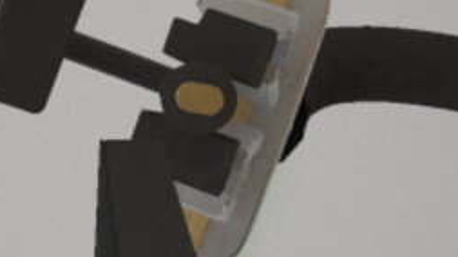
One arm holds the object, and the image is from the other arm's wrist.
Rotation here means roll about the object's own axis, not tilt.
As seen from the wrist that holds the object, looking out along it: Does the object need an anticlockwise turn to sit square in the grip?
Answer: yes
